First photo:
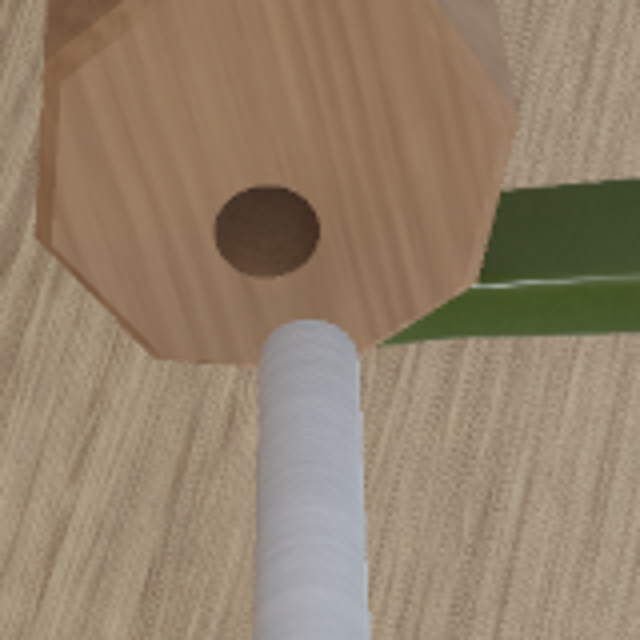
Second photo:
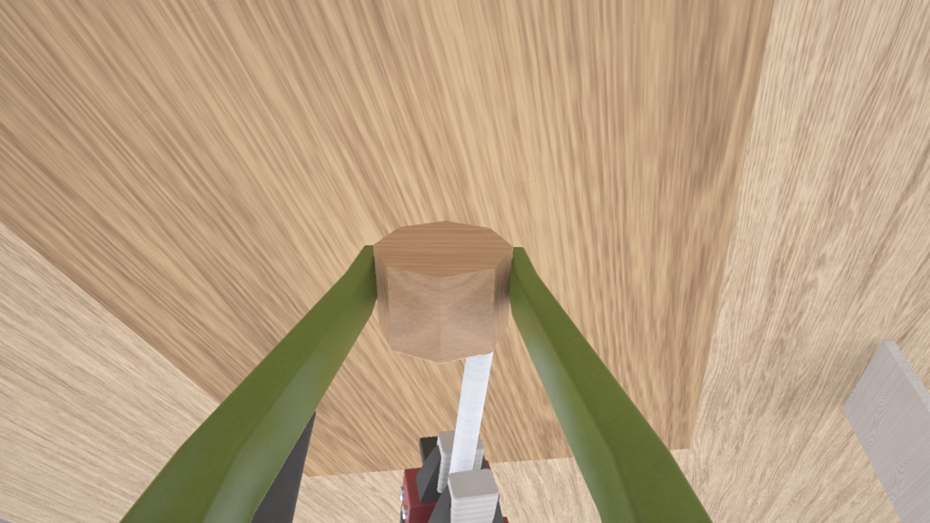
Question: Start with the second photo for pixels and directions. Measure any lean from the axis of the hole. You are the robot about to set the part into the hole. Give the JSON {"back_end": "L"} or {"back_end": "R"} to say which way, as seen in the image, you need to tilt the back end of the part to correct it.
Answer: {"back_end": "R"}

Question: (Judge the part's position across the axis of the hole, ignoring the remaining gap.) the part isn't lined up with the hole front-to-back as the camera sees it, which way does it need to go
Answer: back, away from the camera

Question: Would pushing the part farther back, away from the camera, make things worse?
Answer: No

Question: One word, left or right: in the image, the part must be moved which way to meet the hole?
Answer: left

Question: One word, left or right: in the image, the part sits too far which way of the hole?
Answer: right
